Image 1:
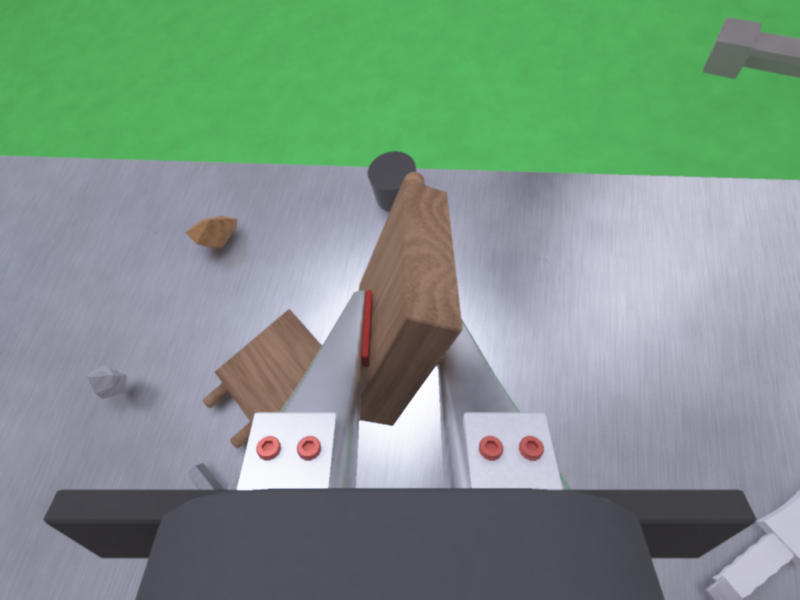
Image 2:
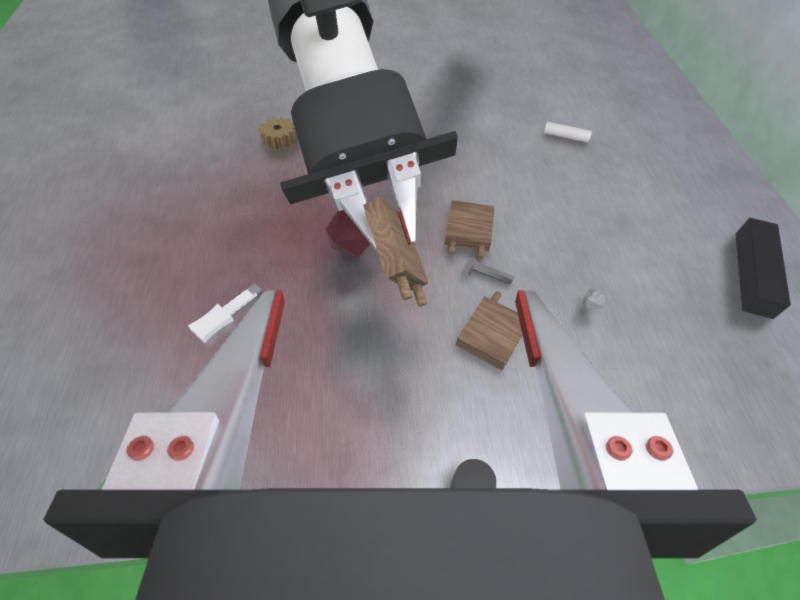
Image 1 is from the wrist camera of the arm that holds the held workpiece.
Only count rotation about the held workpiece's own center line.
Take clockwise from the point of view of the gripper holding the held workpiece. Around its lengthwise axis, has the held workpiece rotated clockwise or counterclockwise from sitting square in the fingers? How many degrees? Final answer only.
clockwise, 20°
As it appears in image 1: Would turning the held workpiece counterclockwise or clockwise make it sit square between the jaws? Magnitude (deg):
counterclockwise, 20°
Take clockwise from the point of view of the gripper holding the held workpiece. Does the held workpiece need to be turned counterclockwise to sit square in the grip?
yes
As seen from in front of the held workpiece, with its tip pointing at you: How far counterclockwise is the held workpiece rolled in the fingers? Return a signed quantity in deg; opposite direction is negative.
20
